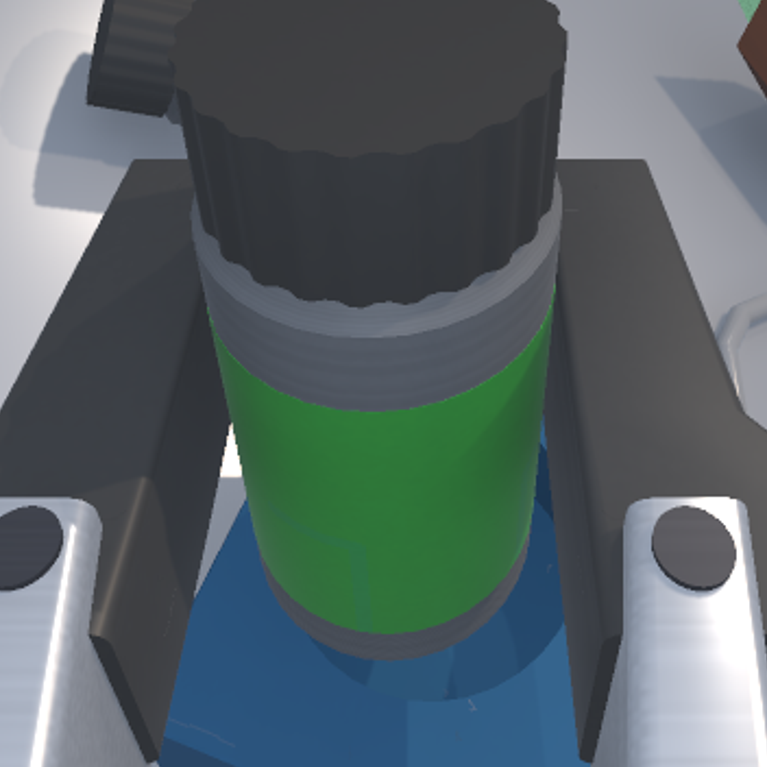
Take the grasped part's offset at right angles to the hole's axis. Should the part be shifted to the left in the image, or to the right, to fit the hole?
It should be shifted to the right.
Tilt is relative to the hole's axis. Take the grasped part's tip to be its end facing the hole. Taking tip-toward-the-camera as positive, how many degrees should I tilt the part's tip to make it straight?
-3 degrees
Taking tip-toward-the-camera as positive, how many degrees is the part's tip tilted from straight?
3 degrees
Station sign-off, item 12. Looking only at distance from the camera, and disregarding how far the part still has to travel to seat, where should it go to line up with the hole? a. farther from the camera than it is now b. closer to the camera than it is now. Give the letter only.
b
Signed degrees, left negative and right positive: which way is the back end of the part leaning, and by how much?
+2°
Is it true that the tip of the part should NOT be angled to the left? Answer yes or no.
yes
